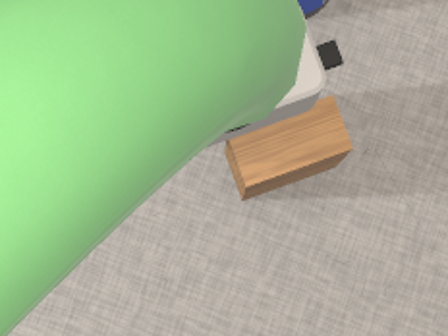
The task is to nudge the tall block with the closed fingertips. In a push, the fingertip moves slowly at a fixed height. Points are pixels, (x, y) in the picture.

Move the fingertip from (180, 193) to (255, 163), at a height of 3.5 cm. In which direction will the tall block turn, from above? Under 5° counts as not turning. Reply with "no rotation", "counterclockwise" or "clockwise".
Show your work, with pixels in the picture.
In the picture, it goes mostly right.
The center of mass is at (284, 151).
The push's line passes through the center of mass.
Pushing right, through the center of mass, slides it with almost no turn.
Answer: no rotation
